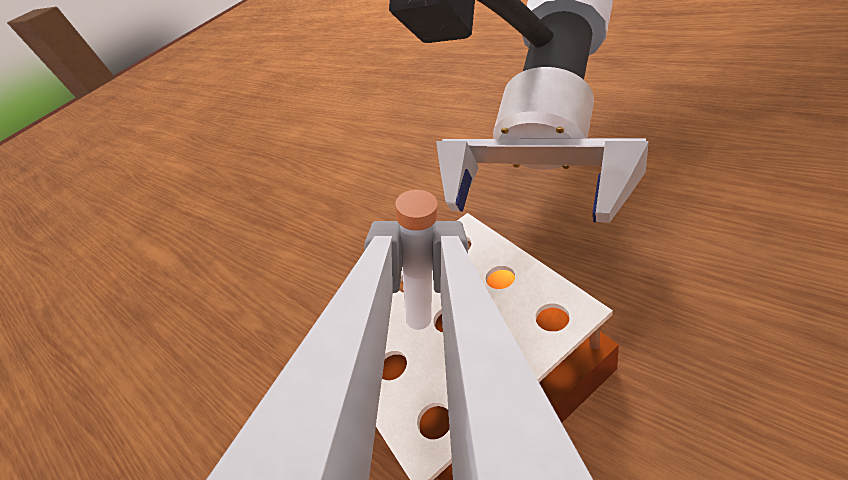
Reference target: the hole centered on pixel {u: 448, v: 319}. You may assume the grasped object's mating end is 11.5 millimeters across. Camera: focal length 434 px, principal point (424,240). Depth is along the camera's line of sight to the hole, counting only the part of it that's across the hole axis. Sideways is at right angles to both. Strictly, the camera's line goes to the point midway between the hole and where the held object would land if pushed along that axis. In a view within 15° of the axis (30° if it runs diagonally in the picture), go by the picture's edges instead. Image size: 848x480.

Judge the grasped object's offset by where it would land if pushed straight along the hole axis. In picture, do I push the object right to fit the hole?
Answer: Yes

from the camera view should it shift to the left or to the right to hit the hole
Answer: to the right

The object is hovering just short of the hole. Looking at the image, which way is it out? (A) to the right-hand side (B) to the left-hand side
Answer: B

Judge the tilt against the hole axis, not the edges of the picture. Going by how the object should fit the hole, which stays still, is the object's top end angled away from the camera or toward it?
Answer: The top end is angled 6 degrees toward the camera.

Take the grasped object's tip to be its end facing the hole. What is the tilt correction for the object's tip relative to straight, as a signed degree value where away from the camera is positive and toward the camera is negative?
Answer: -6°

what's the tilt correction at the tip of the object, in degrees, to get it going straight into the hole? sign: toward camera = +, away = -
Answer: +6°

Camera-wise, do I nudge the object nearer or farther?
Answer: farther

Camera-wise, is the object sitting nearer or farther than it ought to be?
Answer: nearer

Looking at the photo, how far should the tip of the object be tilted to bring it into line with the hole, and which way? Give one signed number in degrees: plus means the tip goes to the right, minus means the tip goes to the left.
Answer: 15°

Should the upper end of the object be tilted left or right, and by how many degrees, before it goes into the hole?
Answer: Left, 15 degrees

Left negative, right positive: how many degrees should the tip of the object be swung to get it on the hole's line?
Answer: 15°
